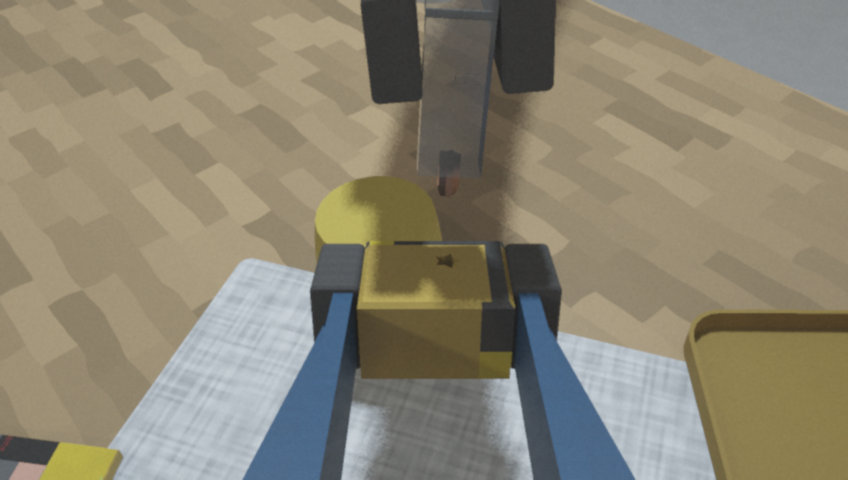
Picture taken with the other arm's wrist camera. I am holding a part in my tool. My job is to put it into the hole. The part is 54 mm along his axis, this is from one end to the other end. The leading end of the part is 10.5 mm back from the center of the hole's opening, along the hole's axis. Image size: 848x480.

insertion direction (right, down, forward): [0.00, 0.86, 0.51]
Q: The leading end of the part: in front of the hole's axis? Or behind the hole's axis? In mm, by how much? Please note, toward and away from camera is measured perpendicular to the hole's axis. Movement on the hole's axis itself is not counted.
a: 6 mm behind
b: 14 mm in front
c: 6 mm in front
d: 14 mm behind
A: a
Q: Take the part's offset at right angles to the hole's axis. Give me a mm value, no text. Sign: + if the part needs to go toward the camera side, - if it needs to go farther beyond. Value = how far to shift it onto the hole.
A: 6
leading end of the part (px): (446, 194)
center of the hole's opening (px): (446, 260)
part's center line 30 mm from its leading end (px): (459, 27)
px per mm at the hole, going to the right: 5.5
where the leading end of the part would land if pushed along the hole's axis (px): (445, 243)
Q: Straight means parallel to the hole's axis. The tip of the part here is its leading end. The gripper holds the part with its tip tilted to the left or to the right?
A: The tip is tilted to the left.
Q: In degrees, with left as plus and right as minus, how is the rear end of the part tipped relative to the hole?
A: -3°
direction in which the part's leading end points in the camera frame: [-0.06, 0.86, 0.50]
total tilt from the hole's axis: 3°
